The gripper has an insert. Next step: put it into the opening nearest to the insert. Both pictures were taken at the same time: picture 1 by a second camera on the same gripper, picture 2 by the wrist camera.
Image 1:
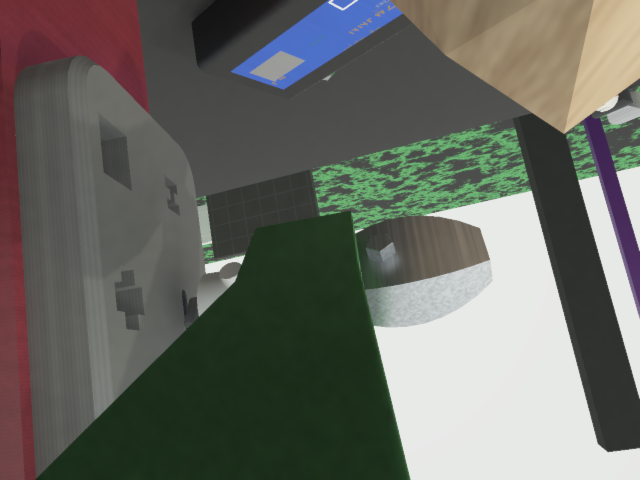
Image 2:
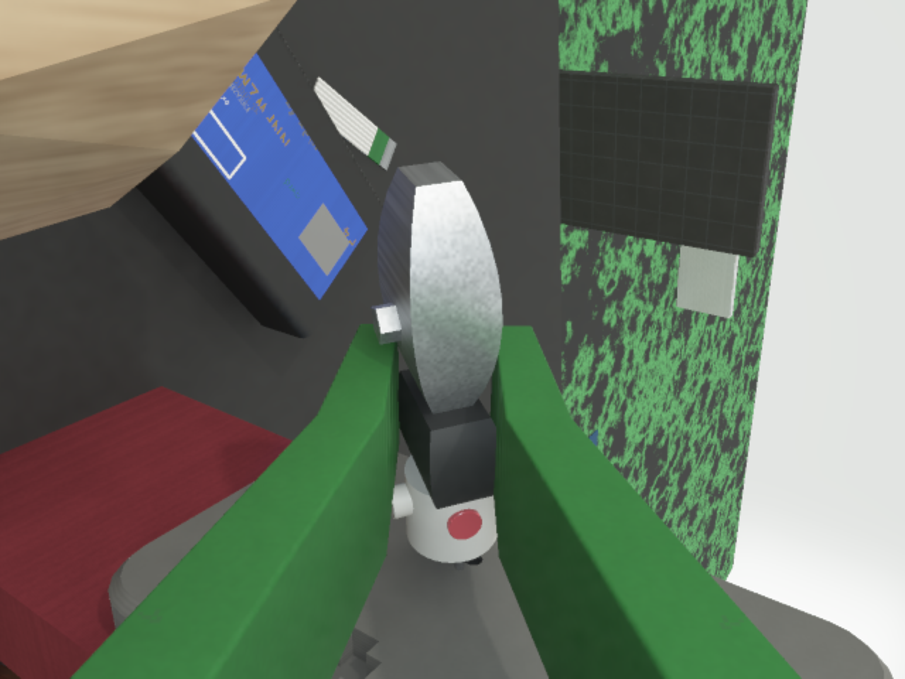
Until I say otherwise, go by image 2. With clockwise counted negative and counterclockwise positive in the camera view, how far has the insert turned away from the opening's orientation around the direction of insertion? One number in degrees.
-38°
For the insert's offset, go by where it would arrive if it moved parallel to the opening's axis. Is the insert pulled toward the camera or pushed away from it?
pulled
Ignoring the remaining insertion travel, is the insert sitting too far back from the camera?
No.
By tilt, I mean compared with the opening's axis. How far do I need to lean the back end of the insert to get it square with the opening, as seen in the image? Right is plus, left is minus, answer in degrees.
3°
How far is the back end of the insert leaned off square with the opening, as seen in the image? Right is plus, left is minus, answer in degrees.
-3°
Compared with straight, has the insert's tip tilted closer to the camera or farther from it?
Farther from the camera.
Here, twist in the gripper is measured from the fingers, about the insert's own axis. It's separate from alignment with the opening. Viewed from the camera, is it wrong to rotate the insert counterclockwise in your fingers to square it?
Yes
